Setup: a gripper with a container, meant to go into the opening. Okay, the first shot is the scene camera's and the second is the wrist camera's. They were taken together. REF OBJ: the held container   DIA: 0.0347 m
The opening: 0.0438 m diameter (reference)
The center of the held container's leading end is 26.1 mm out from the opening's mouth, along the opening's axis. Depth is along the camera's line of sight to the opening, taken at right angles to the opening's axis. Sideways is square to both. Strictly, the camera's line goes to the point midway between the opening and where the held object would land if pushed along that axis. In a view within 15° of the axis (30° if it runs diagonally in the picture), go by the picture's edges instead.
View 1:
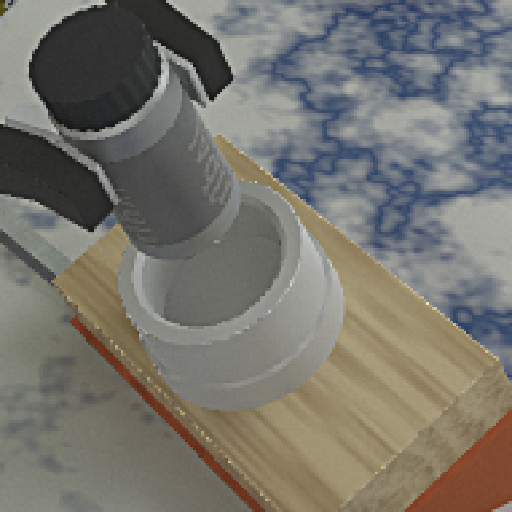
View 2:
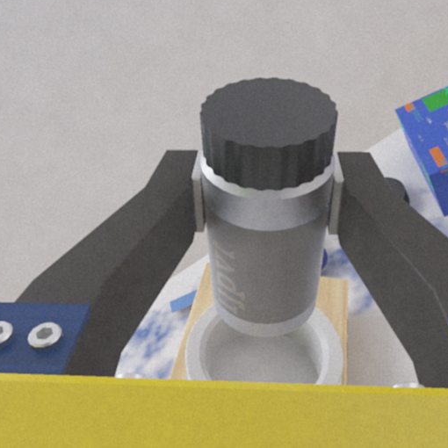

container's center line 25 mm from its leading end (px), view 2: [265, 244]
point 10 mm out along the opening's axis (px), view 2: [264, 333]
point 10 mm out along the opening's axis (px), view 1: [196, 239]
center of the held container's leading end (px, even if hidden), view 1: [185, 212]
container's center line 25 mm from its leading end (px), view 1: [152, 159]
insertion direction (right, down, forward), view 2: [0.02, 0.75, 0.66]
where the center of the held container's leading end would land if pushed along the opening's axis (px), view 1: [216, 263]
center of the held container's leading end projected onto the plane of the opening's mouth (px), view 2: [263, 341]
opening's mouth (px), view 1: [208, 259]
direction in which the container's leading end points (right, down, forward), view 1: [0.40, 0.63, 0.66]
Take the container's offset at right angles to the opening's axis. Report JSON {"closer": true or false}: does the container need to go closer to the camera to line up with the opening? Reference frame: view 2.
{"closer": true}
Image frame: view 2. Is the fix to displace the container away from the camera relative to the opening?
No
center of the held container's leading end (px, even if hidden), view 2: [264, 296]
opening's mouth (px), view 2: [263, 349]
